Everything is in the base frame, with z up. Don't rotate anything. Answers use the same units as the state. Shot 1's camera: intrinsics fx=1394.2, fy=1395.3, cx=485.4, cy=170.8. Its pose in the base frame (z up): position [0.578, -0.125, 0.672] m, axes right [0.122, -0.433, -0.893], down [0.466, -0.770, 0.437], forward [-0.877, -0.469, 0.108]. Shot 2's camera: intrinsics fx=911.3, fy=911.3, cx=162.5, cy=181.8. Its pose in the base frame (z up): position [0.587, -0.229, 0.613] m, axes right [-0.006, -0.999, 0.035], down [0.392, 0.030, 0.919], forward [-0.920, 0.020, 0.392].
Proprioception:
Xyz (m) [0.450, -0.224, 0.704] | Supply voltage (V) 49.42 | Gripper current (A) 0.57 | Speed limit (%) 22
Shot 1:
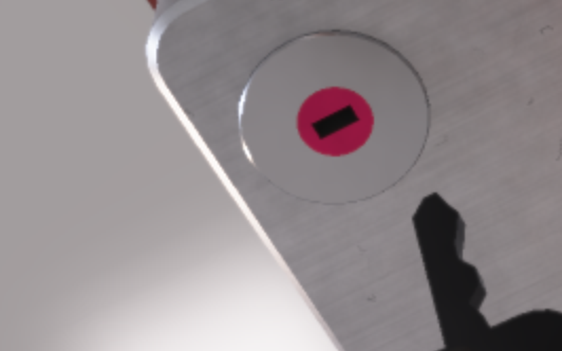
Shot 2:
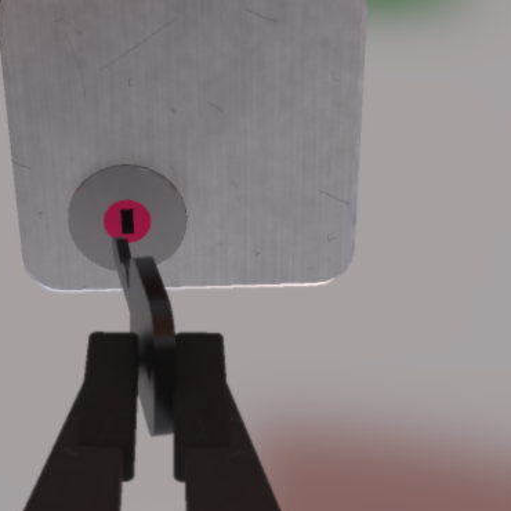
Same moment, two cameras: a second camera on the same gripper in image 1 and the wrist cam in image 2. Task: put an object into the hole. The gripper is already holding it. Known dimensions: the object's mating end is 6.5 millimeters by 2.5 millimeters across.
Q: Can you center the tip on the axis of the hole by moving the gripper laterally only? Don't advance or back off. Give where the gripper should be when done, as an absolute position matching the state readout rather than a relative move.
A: [0.450, -0.224, 0.718]
